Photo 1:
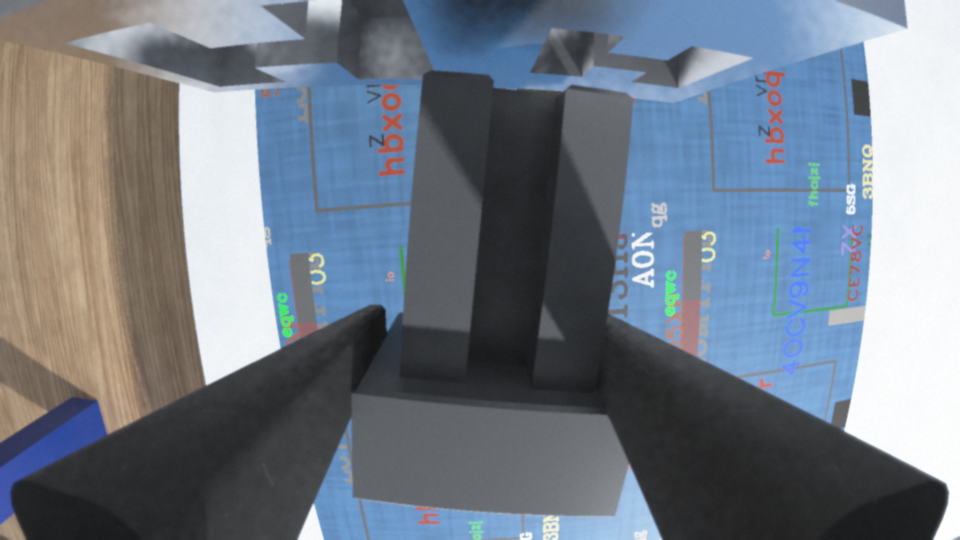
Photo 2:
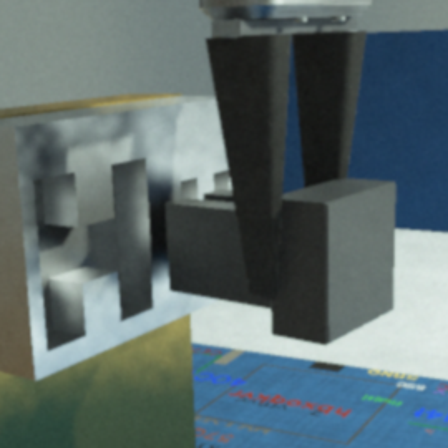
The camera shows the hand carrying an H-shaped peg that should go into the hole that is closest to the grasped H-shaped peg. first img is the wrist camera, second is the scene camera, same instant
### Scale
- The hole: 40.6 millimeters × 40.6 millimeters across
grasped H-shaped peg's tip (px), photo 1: (522, 94)
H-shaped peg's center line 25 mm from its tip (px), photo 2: (237, 244)
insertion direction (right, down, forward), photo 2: [-0.81, -0.11, 0.58]
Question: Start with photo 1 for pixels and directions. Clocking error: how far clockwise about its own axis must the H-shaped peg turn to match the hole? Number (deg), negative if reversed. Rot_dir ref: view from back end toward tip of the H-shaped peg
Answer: 0
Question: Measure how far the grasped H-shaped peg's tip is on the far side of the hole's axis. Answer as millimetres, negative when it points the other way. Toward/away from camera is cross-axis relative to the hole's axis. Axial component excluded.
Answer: 1.1
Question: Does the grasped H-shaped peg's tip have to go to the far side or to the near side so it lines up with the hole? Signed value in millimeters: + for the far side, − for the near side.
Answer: -1.1
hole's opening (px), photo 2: (207, 216)
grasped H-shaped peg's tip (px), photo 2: (193, 238)
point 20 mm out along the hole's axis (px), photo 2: (241, 220)
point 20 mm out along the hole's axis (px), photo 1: (626, 150)
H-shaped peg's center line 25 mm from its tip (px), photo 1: (511, 203)
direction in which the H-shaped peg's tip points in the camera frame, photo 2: [-0.78, -0.12, 0.62]
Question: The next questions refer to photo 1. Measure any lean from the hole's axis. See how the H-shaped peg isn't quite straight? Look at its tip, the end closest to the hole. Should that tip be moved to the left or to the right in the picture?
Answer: Left
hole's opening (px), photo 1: (628, 63)
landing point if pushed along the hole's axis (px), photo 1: (523, 59)
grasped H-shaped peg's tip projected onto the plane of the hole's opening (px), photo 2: (179, 236)
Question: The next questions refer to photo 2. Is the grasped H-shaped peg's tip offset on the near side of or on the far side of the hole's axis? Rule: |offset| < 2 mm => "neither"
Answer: near side
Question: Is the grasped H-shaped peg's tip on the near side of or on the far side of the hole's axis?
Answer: near side
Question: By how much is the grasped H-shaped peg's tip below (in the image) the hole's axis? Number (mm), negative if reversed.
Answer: 10.9
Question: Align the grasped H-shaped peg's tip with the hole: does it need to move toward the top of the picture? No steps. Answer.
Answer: yes
